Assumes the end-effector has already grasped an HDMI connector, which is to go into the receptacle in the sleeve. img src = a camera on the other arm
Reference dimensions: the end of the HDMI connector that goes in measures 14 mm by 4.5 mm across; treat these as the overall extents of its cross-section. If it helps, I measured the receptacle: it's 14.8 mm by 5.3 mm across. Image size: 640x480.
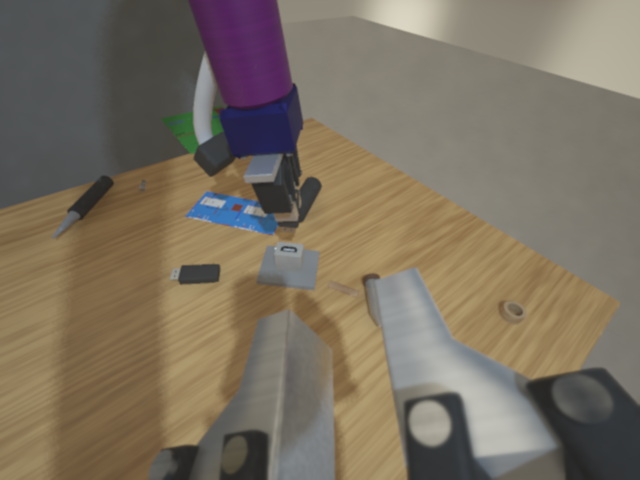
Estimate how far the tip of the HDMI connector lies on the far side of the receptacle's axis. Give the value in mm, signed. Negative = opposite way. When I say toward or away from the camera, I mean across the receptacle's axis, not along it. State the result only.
0
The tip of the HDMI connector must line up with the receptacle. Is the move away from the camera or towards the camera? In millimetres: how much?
0 mm
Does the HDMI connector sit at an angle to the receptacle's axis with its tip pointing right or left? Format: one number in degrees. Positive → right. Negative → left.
0
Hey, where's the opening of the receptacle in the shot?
[289, 249]
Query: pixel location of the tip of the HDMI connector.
[288, 231]
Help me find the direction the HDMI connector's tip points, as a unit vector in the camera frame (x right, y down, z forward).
[-0.05, 0.70, 0.71]
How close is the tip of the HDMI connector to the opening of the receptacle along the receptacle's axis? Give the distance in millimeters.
25 mm
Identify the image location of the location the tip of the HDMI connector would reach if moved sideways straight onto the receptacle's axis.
[288, 231]
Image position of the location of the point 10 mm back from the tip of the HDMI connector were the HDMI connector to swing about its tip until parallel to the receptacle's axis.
[288, 223]
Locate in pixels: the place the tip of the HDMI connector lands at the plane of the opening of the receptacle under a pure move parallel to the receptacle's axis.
[289, 249]
